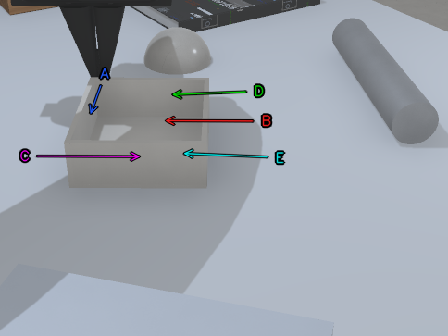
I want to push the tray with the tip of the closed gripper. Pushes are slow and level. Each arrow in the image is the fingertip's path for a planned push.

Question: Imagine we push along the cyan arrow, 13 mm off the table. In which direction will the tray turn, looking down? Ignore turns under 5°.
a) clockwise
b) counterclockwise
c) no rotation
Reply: a

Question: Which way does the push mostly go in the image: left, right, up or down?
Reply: left
